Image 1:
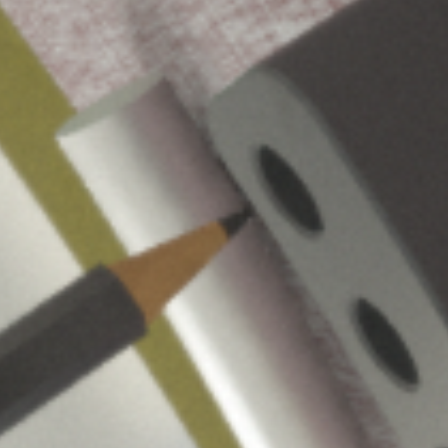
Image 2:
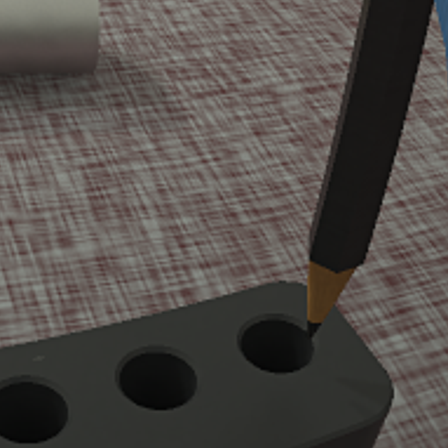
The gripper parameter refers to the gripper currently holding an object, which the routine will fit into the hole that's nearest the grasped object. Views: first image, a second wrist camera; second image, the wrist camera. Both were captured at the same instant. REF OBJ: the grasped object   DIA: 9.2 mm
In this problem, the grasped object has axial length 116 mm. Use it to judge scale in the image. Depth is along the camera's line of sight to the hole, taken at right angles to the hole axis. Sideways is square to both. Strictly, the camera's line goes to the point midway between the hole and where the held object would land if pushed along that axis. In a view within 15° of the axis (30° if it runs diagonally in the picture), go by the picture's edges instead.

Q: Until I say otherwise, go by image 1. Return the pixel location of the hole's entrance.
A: (286, 192)

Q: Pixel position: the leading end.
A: (251, 210)

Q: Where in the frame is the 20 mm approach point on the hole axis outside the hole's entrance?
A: (150, 285)

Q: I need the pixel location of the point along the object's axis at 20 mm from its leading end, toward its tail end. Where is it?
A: (107, 309)

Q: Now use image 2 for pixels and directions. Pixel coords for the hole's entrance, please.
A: (278, 342)

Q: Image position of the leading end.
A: (309, 336)

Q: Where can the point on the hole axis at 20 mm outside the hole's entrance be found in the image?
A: (304, 250)

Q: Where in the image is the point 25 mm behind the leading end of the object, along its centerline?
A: (346, 212)

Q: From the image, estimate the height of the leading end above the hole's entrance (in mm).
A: 6.7

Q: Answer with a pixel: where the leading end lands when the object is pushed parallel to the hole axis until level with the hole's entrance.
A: (300, 366)

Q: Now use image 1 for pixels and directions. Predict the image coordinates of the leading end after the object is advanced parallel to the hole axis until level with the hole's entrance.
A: (298, 179)

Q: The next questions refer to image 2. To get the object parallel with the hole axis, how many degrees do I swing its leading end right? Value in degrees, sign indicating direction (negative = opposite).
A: 0

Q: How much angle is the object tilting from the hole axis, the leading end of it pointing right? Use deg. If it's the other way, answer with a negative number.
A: 0

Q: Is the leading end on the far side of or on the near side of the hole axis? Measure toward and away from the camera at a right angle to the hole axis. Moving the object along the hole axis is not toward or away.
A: Near side
